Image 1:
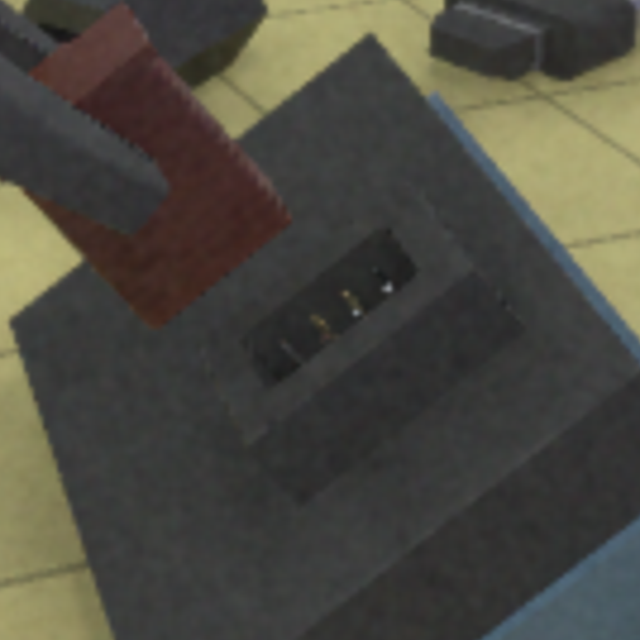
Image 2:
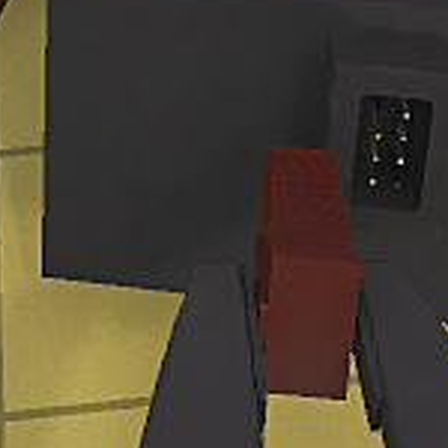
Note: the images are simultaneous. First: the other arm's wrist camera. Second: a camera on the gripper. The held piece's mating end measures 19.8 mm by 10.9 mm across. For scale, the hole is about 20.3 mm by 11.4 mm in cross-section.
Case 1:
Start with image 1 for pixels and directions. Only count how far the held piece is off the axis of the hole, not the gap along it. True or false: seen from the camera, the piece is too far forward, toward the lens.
False
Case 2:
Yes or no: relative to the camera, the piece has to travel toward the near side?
Yes
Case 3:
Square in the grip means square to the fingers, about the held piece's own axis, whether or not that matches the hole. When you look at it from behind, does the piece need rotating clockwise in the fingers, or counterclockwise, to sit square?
counterclockwise
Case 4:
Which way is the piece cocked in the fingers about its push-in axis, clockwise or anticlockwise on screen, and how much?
clockwise, 2.4°
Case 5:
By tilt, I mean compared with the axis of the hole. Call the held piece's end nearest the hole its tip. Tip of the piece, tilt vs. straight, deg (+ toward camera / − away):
-2.1°
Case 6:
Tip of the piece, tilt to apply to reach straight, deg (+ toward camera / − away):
2.1°
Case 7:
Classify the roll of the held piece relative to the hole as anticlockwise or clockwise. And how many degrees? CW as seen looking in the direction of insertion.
anticlockwise, 0.1°
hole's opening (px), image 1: (327, 306)
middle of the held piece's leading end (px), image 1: (211, 254)
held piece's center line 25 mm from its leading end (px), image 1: (76, 105)
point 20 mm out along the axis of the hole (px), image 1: (216, 179)
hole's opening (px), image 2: (390, 154)
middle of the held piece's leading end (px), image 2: (295, 202)
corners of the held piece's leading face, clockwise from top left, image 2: (265, 144), (335, 149), (324, 258), (256, 252)
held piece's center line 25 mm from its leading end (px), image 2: (307, 311)
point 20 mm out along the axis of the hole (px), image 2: (408, 229)
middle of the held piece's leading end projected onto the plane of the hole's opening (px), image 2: (294, 185)
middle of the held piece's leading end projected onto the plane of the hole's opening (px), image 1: (236, 282)
